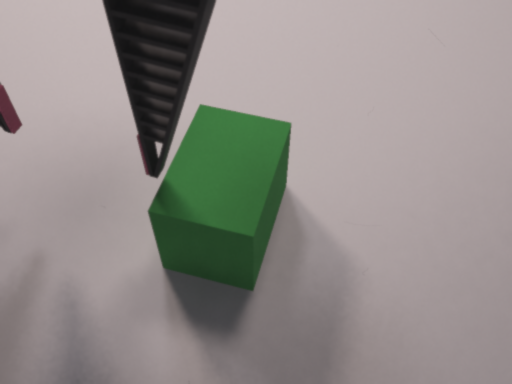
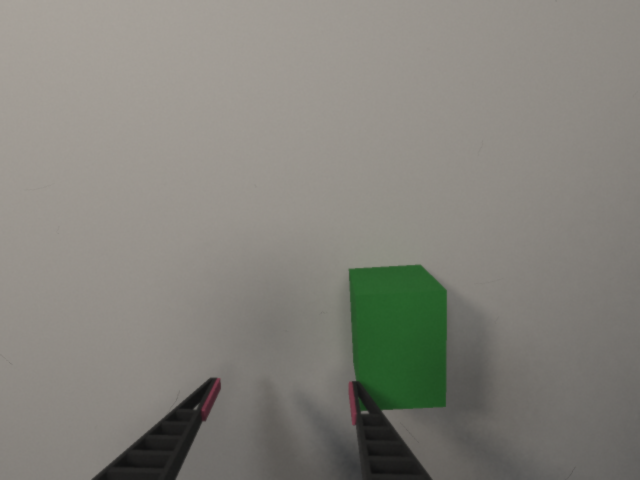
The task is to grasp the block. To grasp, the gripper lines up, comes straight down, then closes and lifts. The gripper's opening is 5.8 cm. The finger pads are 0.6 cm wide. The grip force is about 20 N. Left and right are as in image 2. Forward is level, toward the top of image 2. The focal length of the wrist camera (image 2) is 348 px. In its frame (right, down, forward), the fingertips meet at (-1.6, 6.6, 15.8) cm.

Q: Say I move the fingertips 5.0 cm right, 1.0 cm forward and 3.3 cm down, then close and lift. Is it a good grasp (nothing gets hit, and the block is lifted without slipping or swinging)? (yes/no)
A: yes
